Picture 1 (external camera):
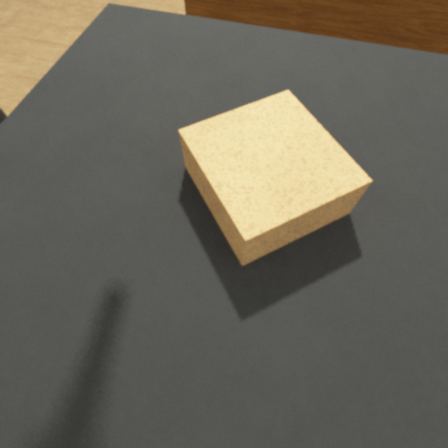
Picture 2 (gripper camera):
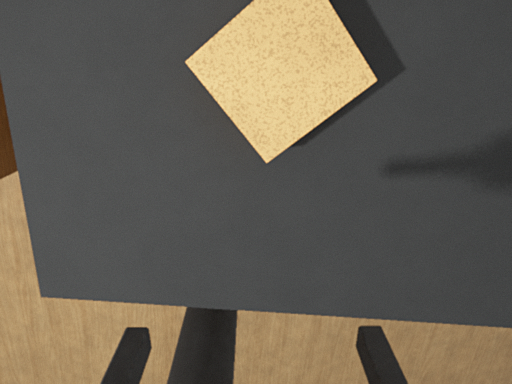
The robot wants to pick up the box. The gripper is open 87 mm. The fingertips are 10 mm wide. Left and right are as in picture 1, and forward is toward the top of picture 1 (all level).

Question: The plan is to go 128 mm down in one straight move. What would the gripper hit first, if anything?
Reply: Nothing
